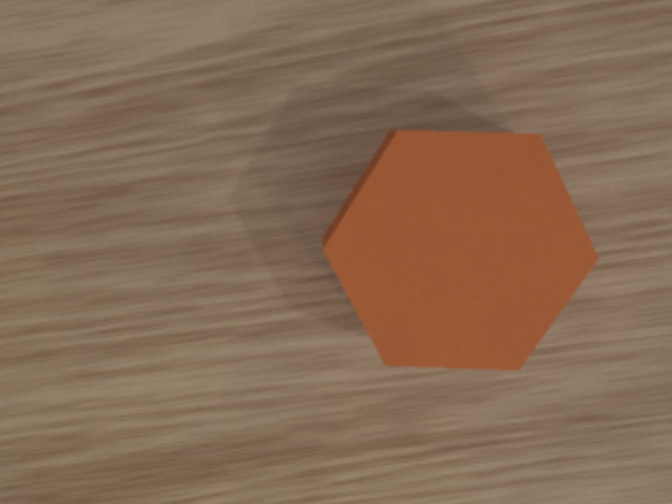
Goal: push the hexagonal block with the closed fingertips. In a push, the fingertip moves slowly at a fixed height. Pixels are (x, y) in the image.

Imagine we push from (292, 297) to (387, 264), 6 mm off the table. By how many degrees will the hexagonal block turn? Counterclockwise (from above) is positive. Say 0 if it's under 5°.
0
